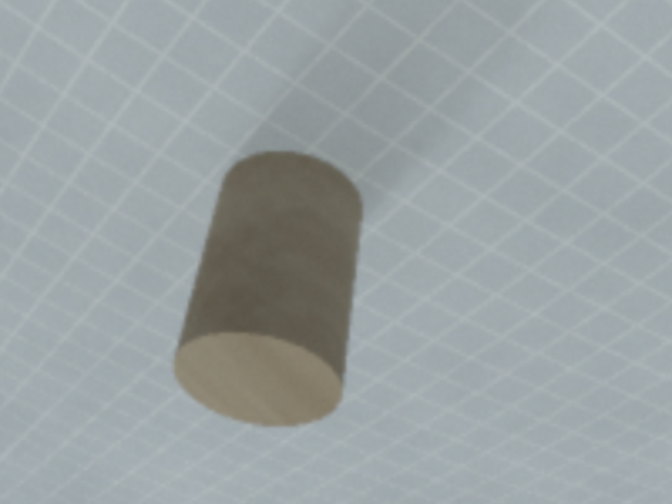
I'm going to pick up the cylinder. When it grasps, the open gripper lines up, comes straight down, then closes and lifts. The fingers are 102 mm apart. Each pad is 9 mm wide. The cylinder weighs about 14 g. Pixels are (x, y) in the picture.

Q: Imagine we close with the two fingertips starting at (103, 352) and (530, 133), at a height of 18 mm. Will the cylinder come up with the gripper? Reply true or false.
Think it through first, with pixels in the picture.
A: Way in: clear.
The fingers overlap it by 22 mm from their tips.
Width at the pads: 26 mm
Once gripped, the pads press on it head-on.
Weight: about 14 g
Center of mass: (275, 286), 2 mm horizontally from the middle of where it's gripped
The pads can hold that.
Answer: true
